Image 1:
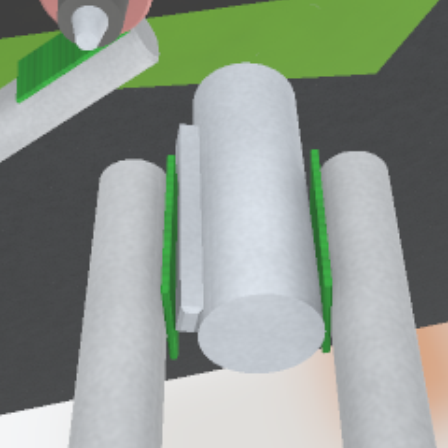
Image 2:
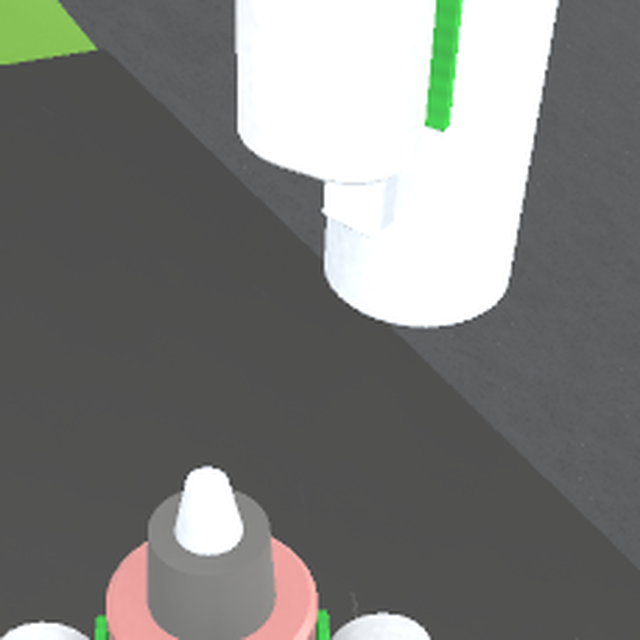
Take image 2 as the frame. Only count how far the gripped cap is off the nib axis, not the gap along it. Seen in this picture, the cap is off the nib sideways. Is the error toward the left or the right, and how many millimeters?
Toward the right, 15.0 mm
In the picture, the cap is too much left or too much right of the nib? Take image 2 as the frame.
Too much right
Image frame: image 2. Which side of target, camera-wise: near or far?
Far.
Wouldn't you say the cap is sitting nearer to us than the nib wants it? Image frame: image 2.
No
